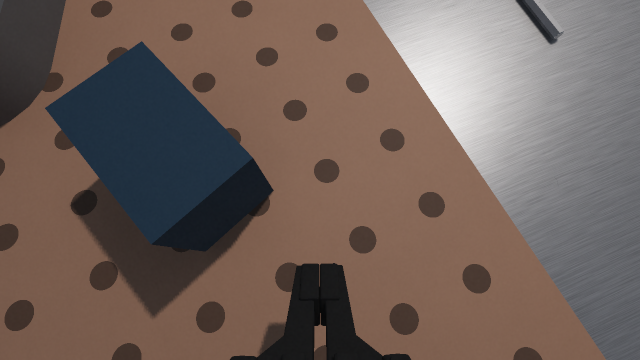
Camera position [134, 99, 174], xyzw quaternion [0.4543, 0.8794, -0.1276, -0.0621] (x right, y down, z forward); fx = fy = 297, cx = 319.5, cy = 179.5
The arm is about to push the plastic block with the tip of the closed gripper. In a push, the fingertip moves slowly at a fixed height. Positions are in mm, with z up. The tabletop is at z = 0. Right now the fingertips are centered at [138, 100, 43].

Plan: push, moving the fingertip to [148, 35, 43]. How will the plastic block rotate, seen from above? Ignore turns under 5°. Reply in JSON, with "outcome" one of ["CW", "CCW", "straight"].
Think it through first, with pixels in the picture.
The push goes from [319, 276] to [186, 206].
In the picture, it goes mostly left.
The center of mass is at [176, 155]. Projected to the push's height, it's at [161, 144].
The push's line passes below the center of mass.
Pushing left, below the center of mass, turns it clockwise.
Answer: {"outcome": "CW"}

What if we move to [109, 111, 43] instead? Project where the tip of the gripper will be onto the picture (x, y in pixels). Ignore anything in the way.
[378, 235]

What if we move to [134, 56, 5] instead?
[260, 221]

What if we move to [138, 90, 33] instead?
[301, 261]
